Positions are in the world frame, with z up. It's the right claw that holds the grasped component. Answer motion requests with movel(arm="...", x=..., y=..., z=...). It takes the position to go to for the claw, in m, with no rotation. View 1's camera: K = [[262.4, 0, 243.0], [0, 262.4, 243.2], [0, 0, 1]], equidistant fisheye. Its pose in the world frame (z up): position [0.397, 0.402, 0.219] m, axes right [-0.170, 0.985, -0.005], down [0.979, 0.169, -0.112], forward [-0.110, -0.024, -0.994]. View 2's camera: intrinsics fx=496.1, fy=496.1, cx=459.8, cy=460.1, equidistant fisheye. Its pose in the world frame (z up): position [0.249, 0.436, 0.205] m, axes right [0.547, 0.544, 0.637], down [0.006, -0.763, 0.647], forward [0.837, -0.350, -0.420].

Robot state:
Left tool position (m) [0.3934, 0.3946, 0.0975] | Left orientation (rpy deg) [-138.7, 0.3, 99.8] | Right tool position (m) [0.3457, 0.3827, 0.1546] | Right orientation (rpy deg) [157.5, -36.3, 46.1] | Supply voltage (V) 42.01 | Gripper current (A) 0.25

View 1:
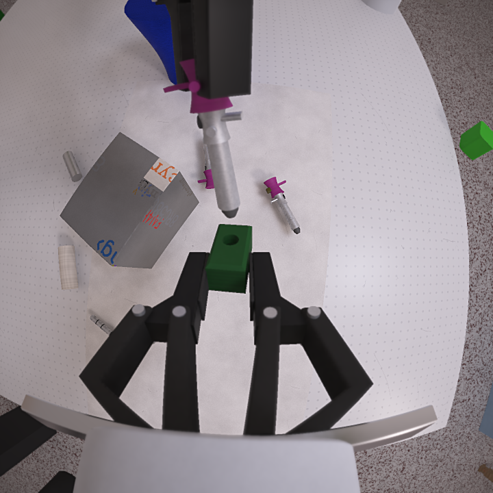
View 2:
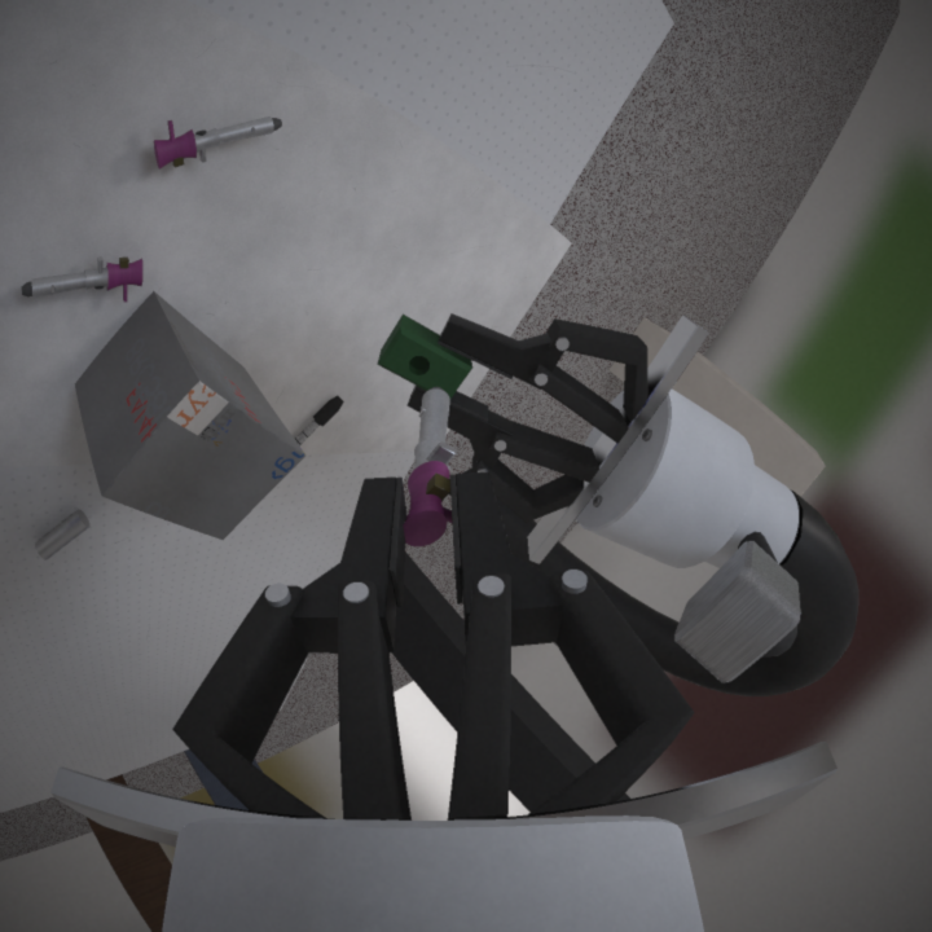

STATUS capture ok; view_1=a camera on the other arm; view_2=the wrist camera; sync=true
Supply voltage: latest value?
42.01 V

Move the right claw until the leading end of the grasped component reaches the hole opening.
movel(arm="right", x=0.3530, y=0.3828, z=0.1374)
